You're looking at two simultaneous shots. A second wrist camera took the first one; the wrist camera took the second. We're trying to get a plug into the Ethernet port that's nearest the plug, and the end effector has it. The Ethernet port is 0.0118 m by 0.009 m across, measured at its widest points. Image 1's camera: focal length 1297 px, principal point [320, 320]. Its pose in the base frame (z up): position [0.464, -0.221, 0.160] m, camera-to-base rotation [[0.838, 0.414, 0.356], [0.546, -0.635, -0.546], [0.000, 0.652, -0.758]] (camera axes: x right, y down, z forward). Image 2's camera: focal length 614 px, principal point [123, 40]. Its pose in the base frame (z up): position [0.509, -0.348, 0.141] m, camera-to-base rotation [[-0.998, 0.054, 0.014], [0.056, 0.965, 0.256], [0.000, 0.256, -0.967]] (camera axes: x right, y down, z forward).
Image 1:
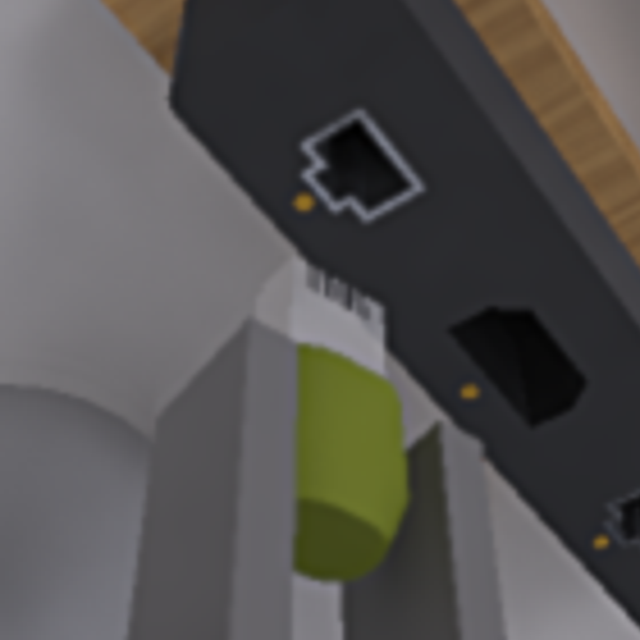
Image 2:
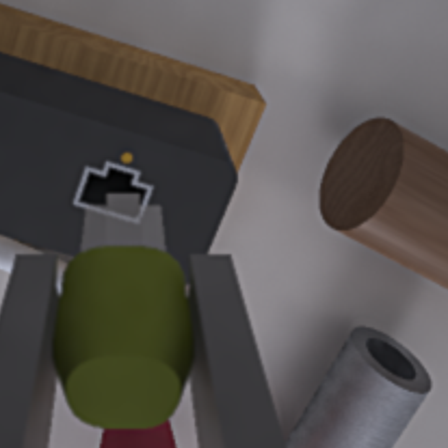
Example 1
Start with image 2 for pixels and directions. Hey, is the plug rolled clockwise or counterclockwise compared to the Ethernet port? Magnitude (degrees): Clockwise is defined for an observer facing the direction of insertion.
18.4° counterclockwise
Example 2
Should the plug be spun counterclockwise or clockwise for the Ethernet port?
Clockwise
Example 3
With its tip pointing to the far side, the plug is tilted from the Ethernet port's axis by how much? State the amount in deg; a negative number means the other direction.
0.0
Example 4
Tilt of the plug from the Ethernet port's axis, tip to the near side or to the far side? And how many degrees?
0.0°
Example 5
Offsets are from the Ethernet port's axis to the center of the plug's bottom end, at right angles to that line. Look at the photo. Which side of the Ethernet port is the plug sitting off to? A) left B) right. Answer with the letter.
B
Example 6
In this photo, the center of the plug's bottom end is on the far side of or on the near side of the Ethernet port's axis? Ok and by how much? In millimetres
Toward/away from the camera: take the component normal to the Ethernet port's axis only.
6 mm to the near side
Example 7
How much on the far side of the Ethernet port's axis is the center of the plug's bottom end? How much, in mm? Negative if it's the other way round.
-6
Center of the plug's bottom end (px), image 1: [319, 299]
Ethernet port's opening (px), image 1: [363, 166]
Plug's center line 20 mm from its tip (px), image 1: [319, 435]
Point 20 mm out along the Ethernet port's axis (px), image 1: [368, 274]
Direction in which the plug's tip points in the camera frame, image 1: [0.00, -0.65, 0.76]
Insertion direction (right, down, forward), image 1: [0.00, -0.65, 0.76]
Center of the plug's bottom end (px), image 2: [123, 224]
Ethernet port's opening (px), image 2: [113, 195]
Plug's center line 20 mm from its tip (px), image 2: [123, 310]
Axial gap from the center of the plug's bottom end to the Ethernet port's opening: 20 mm
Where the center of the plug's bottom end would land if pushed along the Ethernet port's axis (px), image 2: [123, 167]
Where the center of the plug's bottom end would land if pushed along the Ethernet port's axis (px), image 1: [319, 192]
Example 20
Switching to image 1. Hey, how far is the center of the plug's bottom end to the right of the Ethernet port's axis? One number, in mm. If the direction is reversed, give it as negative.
-5
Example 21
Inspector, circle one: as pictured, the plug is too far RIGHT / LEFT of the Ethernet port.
Left
